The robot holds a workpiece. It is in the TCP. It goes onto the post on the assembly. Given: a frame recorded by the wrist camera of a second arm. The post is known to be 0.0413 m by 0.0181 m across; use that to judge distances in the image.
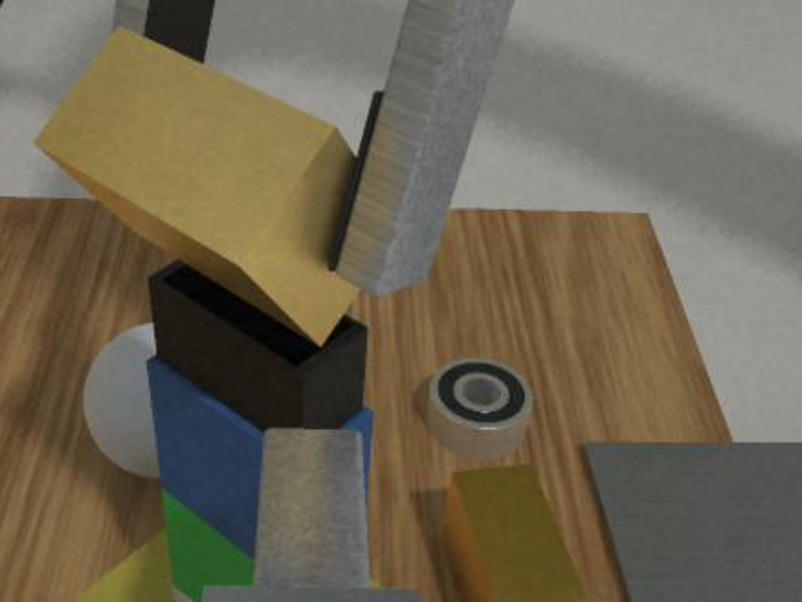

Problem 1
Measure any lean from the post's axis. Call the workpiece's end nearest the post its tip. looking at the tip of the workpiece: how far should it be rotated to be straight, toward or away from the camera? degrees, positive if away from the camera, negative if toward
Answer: -25°
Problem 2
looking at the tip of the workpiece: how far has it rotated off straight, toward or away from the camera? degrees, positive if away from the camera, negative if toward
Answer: +25°
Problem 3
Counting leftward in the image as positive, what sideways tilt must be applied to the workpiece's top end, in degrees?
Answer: -23°
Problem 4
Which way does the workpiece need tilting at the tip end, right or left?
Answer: Left
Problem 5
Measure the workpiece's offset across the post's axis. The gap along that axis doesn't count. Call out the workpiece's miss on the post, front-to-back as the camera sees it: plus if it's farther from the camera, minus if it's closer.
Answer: -2.3 mm
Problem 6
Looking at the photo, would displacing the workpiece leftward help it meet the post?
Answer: Yes
